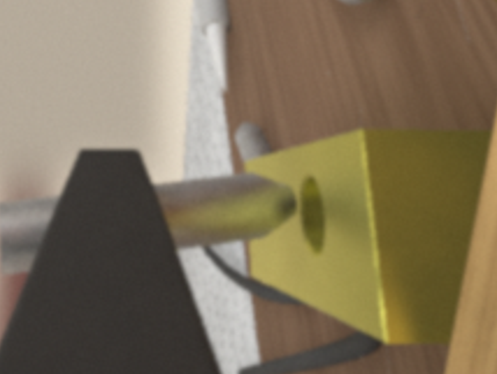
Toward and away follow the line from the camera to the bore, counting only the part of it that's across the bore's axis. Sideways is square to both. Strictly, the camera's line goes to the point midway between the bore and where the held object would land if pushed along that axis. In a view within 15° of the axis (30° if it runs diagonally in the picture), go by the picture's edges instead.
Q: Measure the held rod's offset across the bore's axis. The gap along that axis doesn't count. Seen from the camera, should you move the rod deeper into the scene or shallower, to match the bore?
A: Shallower

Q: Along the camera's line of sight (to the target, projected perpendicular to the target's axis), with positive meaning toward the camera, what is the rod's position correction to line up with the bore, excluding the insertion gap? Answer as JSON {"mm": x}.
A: {"mm": 3.7}

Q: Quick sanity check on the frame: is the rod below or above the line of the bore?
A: Above

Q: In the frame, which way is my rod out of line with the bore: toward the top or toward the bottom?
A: top

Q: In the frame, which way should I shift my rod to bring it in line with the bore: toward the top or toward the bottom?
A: bottom

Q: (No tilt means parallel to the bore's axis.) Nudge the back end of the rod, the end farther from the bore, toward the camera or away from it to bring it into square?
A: Away from it

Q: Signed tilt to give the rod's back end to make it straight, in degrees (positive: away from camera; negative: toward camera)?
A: +8°

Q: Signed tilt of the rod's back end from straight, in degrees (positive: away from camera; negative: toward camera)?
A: -8°

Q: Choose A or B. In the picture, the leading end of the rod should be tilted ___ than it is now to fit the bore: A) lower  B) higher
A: A

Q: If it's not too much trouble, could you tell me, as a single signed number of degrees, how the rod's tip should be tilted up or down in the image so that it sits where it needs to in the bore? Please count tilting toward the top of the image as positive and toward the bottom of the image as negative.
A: -7°
